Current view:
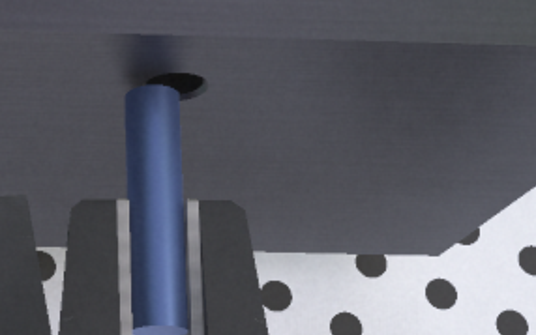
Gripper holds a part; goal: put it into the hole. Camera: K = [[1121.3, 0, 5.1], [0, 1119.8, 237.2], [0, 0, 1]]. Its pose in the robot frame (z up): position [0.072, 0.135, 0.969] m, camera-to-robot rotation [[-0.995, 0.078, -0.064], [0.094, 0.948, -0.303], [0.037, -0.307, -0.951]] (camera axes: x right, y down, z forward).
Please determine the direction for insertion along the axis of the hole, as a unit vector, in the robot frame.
[-0.11, -0.99, 0.00]

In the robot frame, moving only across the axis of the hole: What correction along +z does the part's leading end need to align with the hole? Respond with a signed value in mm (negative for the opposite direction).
+0.3

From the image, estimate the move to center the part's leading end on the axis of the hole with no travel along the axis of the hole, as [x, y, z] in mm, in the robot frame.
[-2.8, 0.3, 0.3]

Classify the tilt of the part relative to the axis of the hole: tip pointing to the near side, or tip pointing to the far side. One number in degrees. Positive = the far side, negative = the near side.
0

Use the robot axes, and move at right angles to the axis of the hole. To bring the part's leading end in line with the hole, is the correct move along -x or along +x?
-x

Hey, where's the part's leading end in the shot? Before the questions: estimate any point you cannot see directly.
[151, 96]

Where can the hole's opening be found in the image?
[175, 87]

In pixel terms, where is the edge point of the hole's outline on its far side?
[175, 99]

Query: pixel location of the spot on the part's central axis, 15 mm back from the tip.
[155, 215]

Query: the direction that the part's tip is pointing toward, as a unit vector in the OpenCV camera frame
[0.01, -0.95, 0.31]

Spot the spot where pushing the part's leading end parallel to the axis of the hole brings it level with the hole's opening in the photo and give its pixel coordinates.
[151, 87]

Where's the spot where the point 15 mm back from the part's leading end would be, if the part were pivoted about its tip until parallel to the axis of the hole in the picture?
[155, 215]
